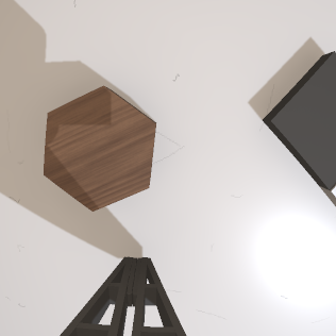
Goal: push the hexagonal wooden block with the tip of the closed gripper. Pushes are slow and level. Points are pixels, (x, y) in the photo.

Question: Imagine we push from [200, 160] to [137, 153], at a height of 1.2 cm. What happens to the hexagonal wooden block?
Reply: It slides along with almost no turn.
